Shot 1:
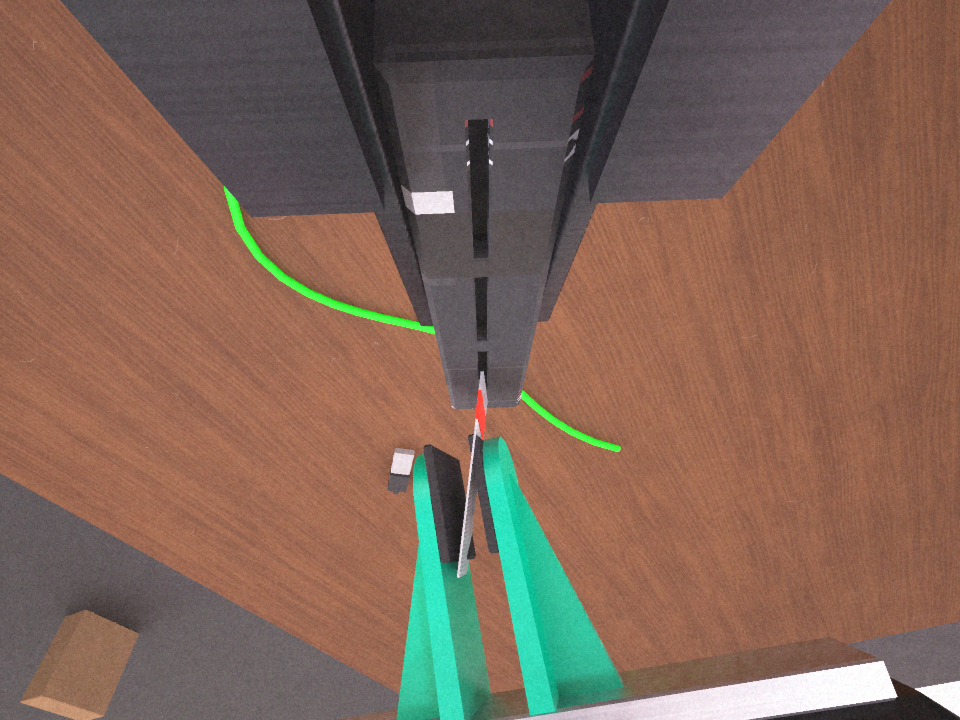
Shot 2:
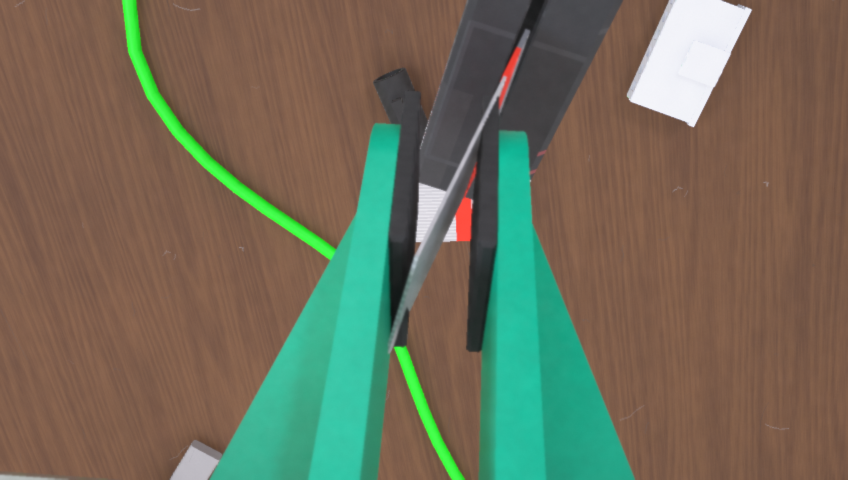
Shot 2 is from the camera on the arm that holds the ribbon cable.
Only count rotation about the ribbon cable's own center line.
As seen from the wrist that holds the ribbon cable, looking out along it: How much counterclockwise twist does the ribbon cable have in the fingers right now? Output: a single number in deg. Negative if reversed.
-10
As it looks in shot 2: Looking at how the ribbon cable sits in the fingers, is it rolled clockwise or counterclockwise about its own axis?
clockwise
